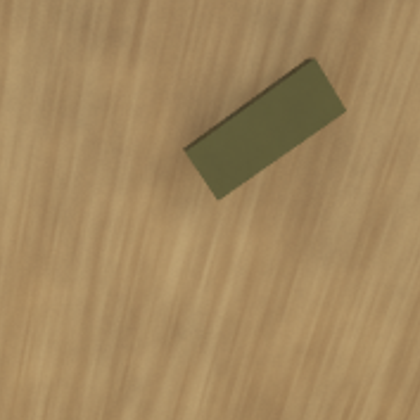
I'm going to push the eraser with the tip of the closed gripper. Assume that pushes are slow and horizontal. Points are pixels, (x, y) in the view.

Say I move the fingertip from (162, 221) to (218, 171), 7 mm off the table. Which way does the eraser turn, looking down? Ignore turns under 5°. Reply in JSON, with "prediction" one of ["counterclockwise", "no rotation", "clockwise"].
{"prediction": "no rotation"}
